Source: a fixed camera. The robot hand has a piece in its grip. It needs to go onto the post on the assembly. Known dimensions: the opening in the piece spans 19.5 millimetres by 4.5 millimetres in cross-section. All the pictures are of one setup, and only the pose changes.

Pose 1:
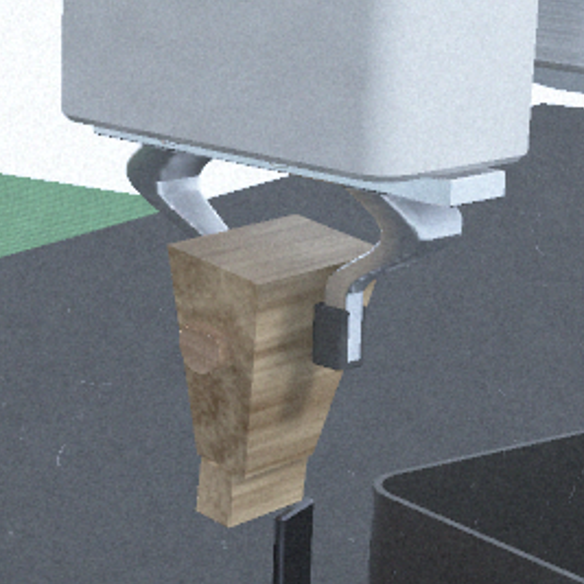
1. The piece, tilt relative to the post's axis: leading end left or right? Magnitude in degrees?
Left, 4°
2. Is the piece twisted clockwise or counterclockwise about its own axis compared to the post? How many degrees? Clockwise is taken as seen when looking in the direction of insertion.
Clockwise, 16°
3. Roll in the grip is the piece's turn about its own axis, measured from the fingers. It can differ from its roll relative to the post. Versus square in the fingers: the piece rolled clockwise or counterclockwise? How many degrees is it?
0°
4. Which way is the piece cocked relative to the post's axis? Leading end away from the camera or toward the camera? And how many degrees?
Away, 7°
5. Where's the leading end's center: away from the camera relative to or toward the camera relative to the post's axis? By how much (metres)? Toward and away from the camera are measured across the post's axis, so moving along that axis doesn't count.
Toward, 0.0039 m
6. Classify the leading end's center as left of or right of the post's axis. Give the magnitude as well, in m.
Left, 0.0111 m
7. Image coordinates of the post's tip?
(294, 506)
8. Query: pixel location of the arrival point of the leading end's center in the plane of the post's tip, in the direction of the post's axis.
(249, 510)
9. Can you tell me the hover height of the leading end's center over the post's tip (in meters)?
0.0013 m

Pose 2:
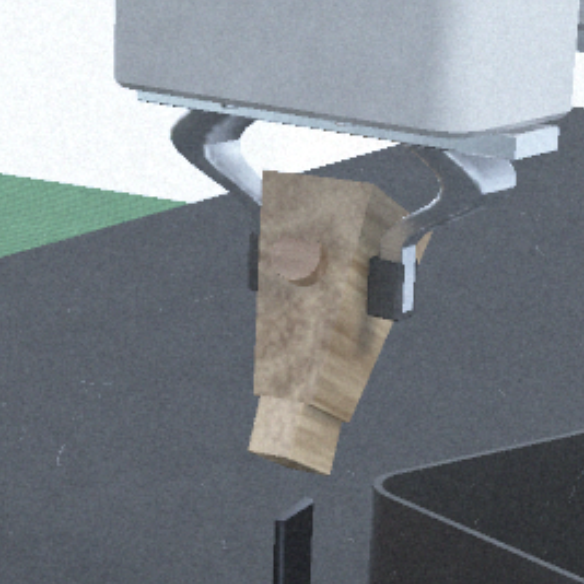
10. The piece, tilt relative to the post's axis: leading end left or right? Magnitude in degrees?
Left, 11°
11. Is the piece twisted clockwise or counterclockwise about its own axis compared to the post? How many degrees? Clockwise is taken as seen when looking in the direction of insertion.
0°
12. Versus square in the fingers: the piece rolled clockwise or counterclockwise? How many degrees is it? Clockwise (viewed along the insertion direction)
Counterclockwise, 10°
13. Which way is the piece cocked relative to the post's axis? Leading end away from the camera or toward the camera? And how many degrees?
Toward, 23°
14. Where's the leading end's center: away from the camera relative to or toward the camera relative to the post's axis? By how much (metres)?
Toward, 0.0005 m
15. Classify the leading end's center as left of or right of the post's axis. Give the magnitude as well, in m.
Left, 0.0017 m
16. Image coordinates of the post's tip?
(294, 506)
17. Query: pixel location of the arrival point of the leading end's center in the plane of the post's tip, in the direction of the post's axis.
(287, 507)
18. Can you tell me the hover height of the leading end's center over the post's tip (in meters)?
0.0113 m

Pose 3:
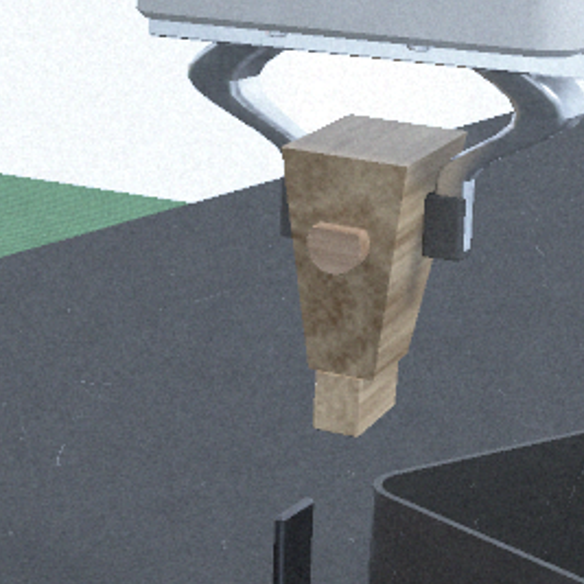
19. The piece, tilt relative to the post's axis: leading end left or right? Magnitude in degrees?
Left, 2°
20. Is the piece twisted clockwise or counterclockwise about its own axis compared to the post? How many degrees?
Counterclockwise, 4°
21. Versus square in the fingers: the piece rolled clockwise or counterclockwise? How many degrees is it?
Counterclockwise, 4°
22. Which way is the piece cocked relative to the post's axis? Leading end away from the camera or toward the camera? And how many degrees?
Away, 3°
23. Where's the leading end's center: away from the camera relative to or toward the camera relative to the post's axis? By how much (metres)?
Toward, 0.0114 m
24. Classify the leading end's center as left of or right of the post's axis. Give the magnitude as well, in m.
Right, 0.0135 m
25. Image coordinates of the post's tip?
(294, 506)
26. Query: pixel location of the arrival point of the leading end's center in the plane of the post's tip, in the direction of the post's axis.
(348, 525)
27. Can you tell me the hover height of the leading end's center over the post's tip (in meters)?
0.0277 m

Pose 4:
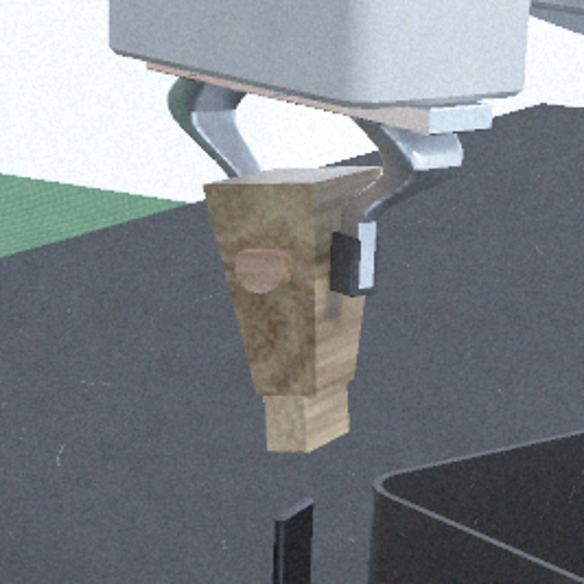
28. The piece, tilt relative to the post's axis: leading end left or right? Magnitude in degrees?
Right, 5°
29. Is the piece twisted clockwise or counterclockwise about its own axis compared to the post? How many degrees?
Counterclockwise, 2°
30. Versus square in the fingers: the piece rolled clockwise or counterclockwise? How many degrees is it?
Counterclockwise, 28°
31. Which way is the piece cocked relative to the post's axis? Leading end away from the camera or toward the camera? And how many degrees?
Toward, 6°
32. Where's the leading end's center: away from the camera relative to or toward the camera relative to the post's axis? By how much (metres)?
Away, 0.0160 m
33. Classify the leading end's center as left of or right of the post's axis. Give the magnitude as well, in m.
Right, 0.0029 m
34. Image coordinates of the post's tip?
(294, 506)
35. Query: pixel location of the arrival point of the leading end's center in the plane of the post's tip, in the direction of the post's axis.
(306, 486)
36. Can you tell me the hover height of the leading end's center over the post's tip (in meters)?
0.0120 m

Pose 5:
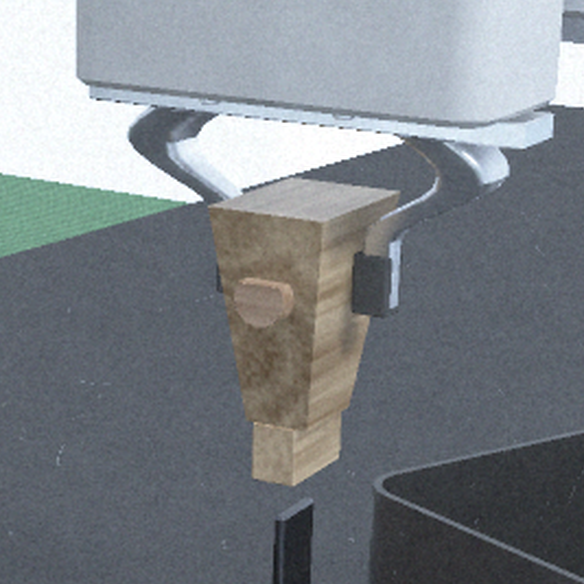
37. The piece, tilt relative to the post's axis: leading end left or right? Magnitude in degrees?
0°
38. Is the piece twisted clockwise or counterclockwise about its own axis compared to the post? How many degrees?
0°
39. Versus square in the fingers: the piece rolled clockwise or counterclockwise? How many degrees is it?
0°
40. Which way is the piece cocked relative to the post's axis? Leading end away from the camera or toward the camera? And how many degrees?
0°
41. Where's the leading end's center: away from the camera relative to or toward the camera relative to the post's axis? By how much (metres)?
0.0000 m
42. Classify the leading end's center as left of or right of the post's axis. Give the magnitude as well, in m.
0.0000 m
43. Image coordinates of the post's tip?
(294, 506)
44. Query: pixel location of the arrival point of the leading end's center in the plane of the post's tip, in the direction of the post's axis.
(294, 506)
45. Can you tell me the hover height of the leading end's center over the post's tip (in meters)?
0.0102 m

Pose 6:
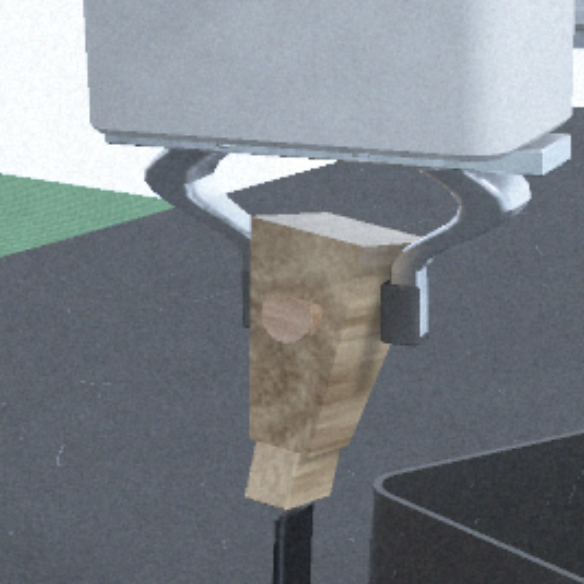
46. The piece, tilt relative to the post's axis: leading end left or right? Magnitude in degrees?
Left, 9°
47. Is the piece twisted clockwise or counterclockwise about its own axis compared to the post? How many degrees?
0°
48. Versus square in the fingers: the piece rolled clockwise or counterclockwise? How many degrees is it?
Counterclockwise, 1°
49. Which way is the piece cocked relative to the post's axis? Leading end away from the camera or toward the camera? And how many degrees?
Toward, 5°
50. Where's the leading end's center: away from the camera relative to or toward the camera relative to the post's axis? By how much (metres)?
Toward, 0.0037 m
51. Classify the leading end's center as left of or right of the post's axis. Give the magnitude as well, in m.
Left, 0.0017 m
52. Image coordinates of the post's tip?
(294, 506)
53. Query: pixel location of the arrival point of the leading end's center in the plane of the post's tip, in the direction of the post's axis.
(287, 511)
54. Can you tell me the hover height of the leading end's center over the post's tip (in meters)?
0.0040 m

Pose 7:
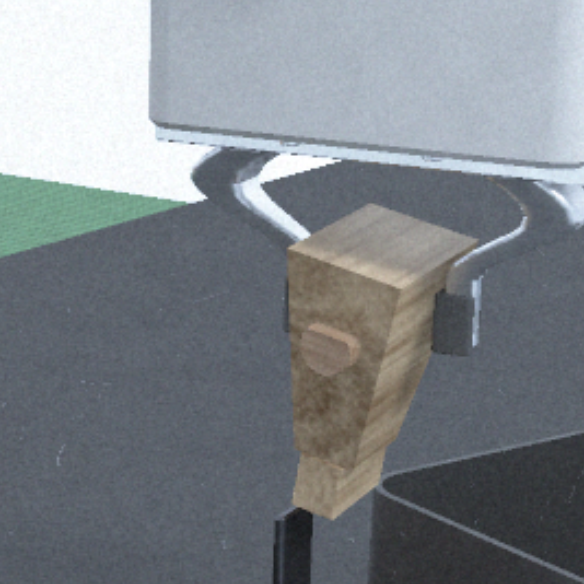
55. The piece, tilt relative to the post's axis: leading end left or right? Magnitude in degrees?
Left, 8°
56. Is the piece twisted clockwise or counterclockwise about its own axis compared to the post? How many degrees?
Clockwise, 1°
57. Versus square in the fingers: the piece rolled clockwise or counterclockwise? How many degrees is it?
Clockwise, 7°
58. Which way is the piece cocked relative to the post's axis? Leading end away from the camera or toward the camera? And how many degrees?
Away, 9°
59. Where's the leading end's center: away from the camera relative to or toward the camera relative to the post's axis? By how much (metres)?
Away, 0.0021 m
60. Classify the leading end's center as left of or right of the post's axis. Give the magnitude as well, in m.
Right, 0.0101 m
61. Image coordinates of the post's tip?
(294, 506)
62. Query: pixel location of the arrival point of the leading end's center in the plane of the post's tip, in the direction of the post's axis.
(335, 505)
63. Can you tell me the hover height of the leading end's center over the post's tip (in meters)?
0.0032 m

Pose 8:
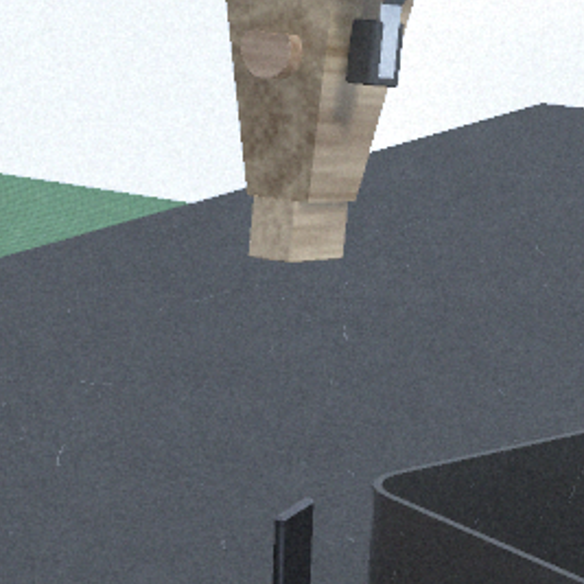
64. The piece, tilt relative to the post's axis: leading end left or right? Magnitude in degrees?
Left, 3°
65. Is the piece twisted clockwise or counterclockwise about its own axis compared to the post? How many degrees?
Clockwise, 3°
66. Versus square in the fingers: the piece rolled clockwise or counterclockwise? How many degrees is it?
Counterclockwise, 24°
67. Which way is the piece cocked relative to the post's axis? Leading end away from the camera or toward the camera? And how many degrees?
Toward, 7°
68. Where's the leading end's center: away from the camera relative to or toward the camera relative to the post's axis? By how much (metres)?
Toward, 0.0043 m
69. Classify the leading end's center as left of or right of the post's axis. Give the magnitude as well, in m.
Left, 0.0019 m
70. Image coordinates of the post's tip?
(294, 506)
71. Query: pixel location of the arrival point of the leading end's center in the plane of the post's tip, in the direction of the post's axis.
(286, 512)
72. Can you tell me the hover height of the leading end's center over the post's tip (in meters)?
0.0642 m
